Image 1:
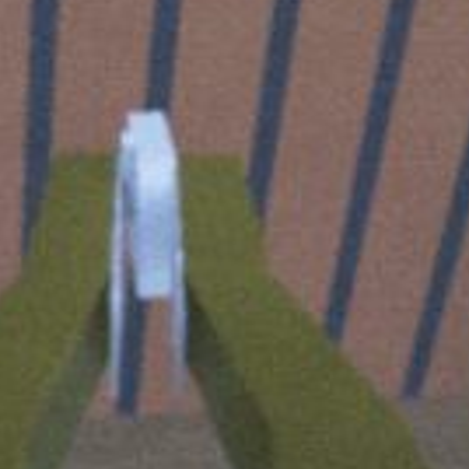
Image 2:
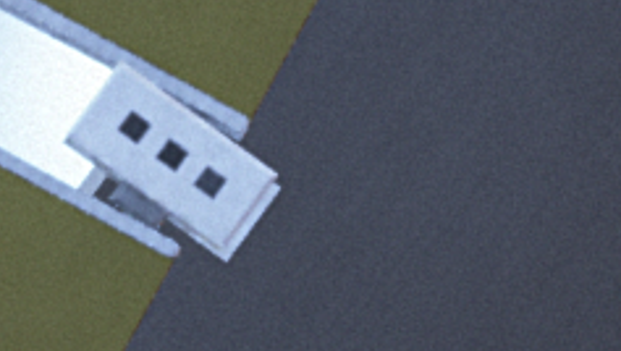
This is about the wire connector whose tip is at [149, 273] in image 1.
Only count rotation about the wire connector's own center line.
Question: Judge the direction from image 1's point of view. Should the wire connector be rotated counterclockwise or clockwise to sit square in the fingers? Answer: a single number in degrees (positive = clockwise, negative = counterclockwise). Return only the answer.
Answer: 7
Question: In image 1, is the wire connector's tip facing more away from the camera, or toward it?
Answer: away
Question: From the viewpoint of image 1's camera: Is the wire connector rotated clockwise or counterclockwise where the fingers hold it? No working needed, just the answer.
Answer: counterclockwise
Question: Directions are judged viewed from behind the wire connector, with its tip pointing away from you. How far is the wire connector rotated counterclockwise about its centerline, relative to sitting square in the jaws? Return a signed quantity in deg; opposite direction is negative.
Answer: 7
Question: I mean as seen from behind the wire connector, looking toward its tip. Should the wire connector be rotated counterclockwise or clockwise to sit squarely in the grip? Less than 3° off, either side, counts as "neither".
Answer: clockwise
